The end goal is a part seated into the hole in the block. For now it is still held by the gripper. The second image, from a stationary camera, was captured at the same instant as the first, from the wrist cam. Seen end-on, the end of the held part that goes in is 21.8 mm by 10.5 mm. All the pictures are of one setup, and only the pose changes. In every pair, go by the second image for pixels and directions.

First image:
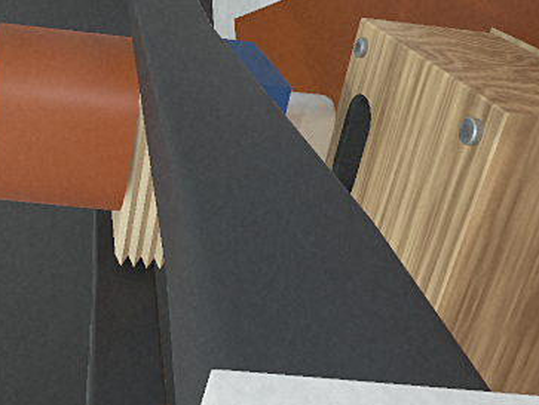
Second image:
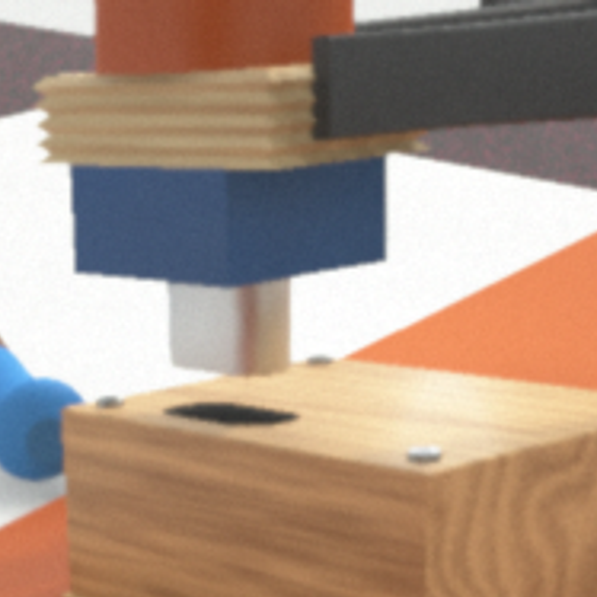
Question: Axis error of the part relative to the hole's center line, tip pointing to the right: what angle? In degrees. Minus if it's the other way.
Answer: 0
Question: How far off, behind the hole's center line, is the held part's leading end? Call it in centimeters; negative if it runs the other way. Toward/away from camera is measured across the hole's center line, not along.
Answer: 0.00
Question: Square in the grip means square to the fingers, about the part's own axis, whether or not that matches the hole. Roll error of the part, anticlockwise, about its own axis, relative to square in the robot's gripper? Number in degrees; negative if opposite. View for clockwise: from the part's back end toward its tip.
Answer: 8
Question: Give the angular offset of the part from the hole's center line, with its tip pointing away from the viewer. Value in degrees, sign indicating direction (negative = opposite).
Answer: 0

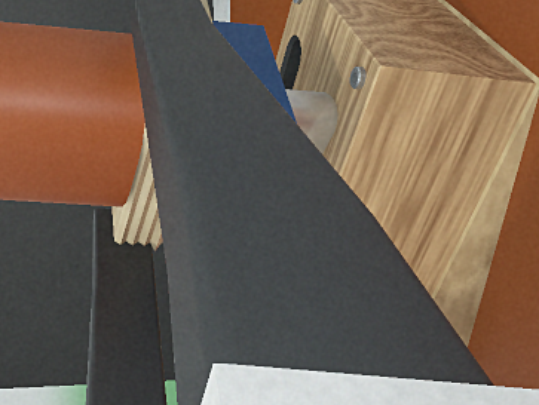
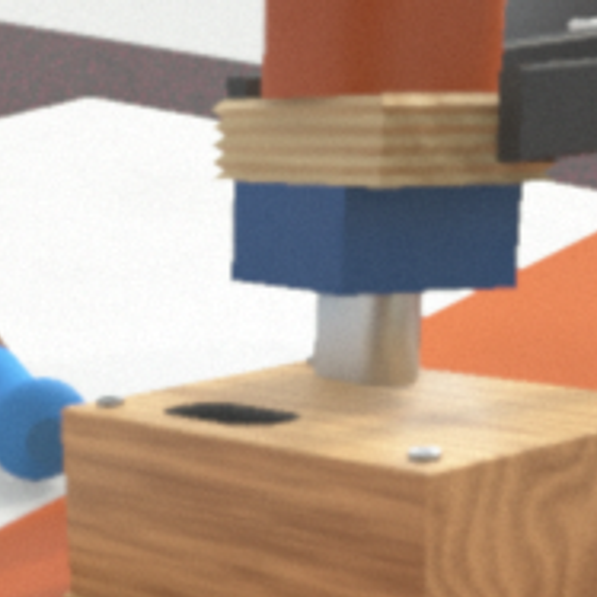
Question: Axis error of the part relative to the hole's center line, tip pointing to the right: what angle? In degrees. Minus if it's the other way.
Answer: -3
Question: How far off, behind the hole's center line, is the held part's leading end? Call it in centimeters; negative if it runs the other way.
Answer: 2.20
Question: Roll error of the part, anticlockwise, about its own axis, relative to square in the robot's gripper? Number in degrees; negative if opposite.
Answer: -14
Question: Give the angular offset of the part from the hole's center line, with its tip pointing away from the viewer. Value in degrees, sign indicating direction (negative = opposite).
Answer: -3

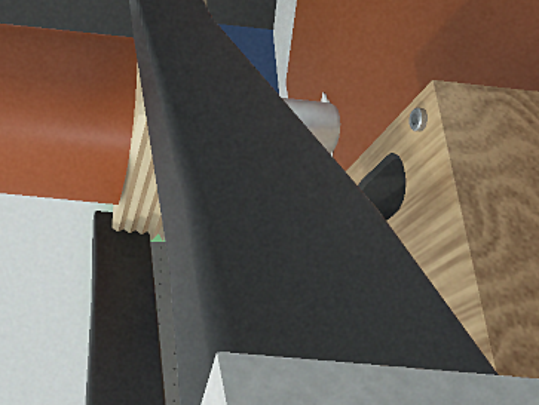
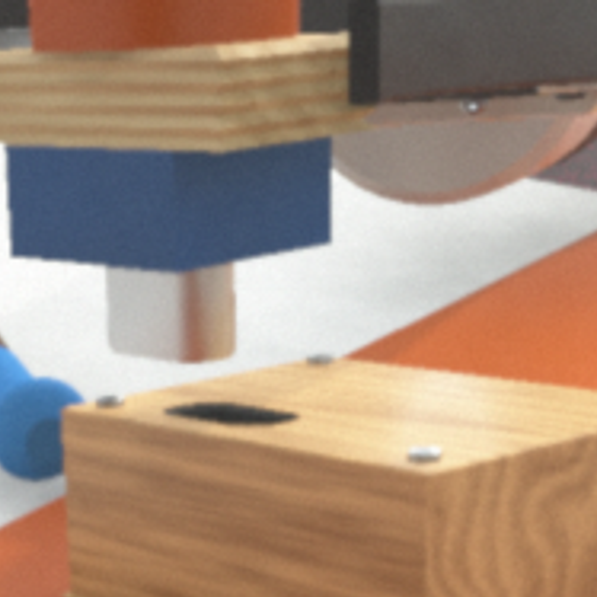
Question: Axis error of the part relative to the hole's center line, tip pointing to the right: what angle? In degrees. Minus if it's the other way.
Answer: 0
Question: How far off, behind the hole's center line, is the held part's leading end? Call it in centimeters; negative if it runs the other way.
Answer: -0.74
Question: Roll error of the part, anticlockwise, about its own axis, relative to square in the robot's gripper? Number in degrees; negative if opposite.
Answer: -26
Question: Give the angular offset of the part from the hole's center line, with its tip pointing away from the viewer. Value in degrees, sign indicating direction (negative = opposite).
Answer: 1
